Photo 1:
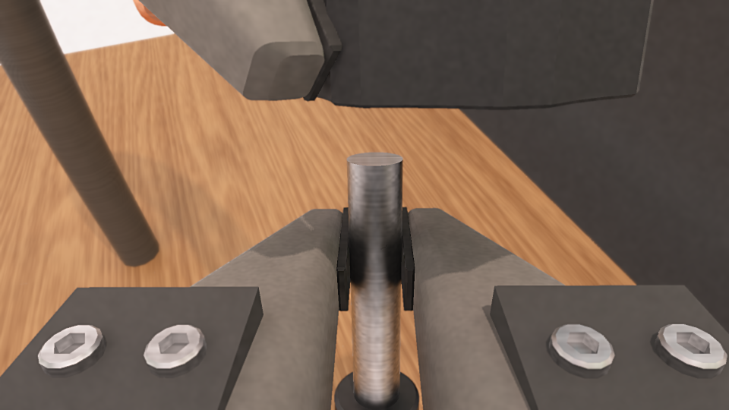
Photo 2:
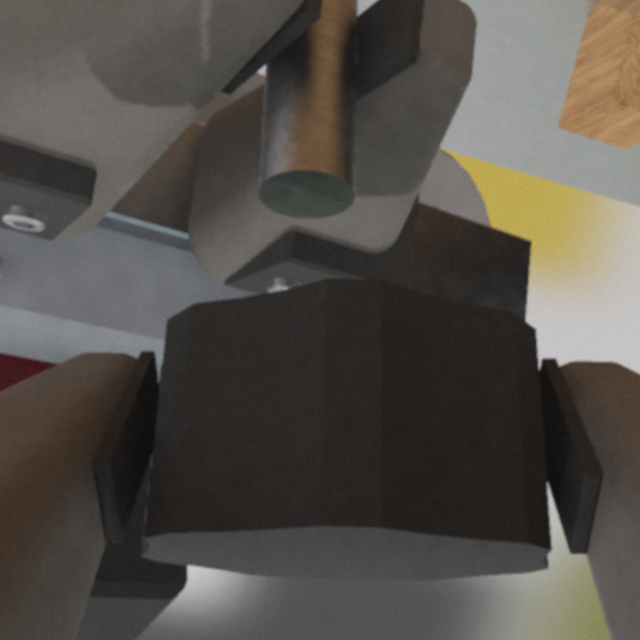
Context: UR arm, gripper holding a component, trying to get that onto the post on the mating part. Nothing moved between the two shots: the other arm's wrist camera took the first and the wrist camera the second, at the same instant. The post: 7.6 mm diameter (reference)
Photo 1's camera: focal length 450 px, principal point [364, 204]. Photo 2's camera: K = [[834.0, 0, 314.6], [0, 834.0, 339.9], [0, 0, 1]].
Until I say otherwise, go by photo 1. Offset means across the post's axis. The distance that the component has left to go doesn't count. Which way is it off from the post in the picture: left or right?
Right

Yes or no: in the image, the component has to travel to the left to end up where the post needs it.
Yes

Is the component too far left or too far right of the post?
right

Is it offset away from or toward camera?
Toward

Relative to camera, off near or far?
Near
